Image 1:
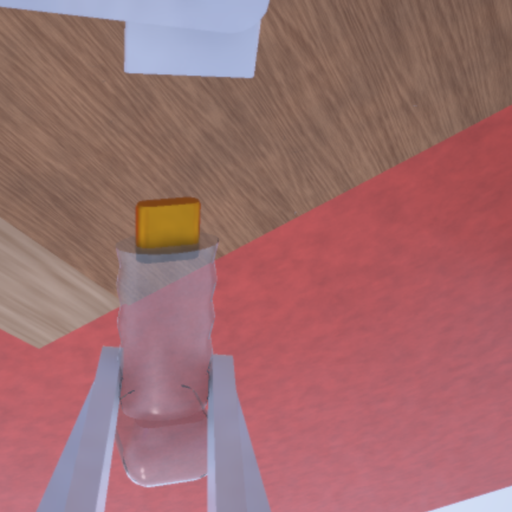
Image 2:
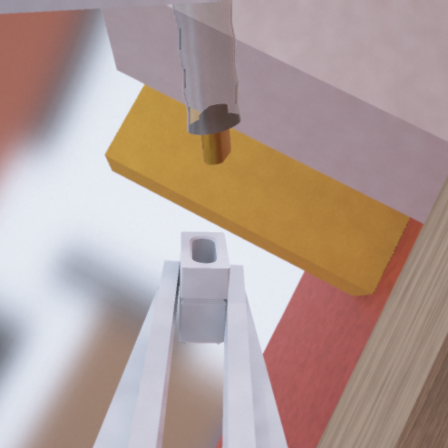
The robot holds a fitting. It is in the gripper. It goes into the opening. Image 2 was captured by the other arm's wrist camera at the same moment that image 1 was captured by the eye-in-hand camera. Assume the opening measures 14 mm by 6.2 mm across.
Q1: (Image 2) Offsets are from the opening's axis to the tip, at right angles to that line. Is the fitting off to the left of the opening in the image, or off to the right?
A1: It's off to the right.

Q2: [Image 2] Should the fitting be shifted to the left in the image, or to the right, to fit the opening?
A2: It should be shifted to the left.

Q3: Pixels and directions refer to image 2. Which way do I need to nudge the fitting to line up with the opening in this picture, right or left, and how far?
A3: Left, 2 mm

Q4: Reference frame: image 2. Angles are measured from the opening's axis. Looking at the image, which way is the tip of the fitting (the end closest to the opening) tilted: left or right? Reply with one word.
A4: right

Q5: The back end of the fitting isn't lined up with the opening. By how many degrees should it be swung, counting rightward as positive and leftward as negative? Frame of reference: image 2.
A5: +8.6°

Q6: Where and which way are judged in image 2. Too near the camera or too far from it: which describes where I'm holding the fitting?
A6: Too near the camera.

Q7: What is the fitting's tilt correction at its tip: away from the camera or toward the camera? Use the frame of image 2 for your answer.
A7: The tip needs 1.9° away from the camera.

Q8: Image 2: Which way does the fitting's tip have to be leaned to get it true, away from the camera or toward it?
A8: Away
